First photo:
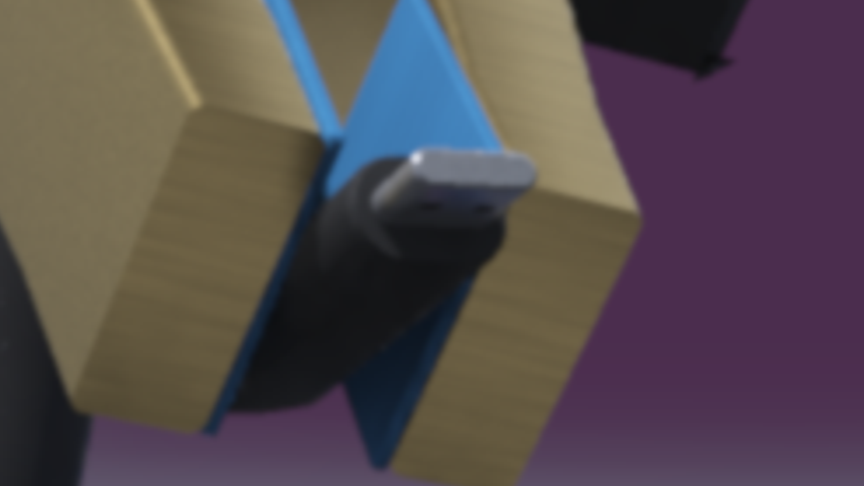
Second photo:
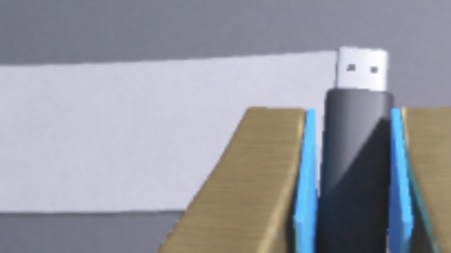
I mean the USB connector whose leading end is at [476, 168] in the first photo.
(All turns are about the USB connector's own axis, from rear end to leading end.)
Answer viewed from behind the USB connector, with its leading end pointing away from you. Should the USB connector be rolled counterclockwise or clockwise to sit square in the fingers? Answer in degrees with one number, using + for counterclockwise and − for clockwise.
9
